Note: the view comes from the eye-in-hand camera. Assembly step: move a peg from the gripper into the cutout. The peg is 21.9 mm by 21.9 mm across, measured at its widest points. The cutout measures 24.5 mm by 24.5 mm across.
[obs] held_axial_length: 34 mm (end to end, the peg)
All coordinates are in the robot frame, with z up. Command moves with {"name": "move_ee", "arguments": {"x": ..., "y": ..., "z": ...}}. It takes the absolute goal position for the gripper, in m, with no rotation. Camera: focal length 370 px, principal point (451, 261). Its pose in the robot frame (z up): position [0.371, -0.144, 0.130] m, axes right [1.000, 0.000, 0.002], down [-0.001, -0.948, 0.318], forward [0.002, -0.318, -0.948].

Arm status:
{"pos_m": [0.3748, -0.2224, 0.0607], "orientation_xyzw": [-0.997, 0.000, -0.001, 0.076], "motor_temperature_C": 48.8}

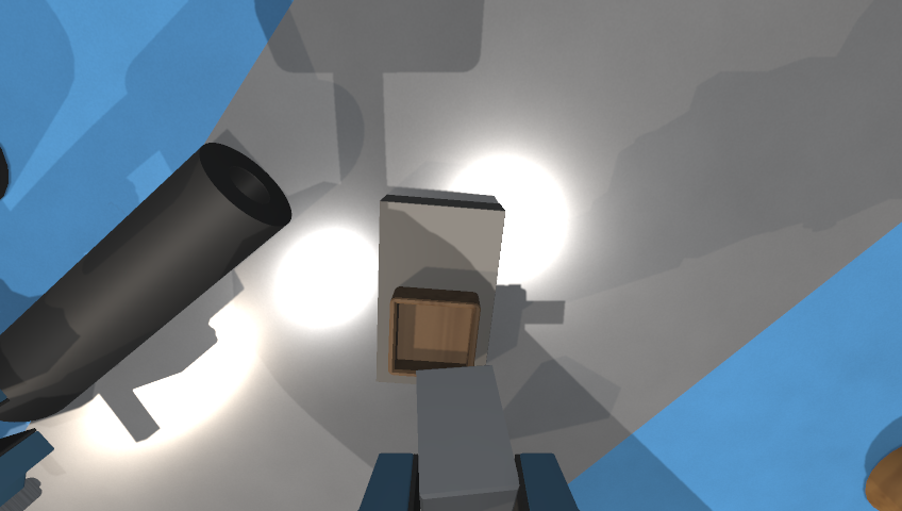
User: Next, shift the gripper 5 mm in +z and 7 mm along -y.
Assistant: {"name": "move_ee", "arguments": {"x": 0.3748, "y": -0.2294, "z": 0.0657}}
